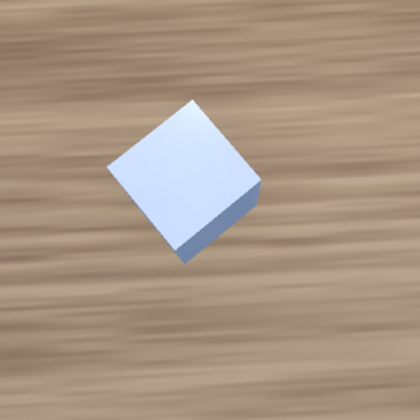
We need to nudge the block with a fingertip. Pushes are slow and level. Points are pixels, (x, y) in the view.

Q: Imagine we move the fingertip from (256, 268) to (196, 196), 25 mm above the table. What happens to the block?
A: It slides along with almost no turn.
